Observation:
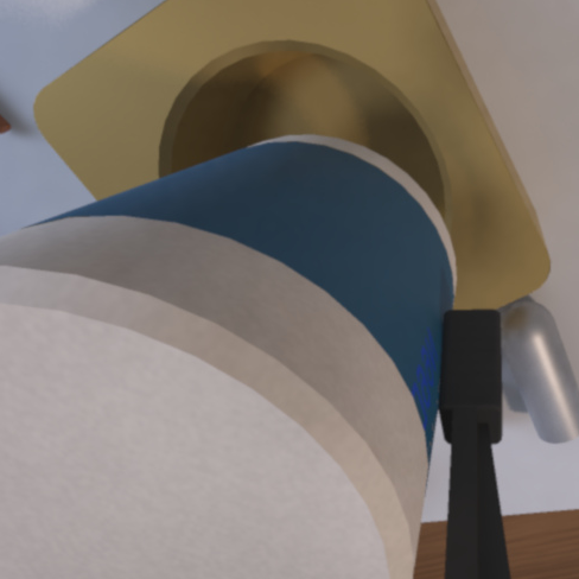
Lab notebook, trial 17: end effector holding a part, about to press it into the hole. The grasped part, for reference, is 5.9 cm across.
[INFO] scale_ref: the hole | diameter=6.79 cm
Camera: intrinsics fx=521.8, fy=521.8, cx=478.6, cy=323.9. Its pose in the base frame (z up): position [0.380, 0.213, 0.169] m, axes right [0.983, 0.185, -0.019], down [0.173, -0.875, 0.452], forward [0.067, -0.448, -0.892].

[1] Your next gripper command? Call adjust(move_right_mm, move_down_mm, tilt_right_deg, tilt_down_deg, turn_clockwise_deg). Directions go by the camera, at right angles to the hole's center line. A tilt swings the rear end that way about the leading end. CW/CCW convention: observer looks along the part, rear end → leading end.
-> adjust(-8.3, -10.6, 0, 0, 0)
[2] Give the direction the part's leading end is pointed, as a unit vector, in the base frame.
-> [0.00, 0.00, -1.00]
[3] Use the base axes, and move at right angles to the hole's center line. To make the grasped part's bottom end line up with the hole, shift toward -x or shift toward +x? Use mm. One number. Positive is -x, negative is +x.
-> 10
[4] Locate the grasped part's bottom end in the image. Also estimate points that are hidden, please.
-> [328, 269]
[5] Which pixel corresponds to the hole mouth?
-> [307, 205]
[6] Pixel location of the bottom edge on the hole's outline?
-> [325, 327]
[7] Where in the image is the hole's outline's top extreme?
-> [284, 50]
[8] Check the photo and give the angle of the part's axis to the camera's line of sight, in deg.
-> 27°
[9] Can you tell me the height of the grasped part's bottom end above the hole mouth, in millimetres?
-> 16 mm
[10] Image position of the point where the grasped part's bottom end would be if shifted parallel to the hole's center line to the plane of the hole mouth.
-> [345, 246]
